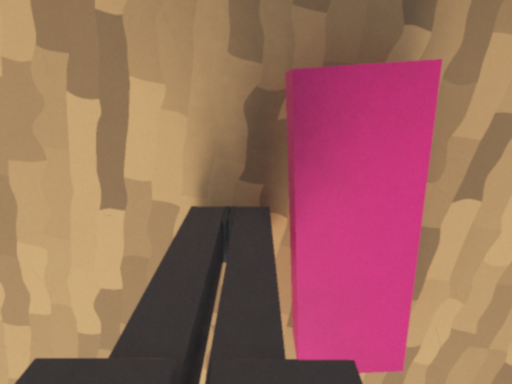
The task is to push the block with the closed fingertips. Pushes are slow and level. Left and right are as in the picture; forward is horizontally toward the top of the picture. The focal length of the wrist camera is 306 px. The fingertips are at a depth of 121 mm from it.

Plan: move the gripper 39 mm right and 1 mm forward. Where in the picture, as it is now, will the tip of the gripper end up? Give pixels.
(331, 222)

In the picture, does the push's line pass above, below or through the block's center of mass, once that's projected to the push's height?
Through it

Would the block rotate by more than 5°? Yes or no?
No
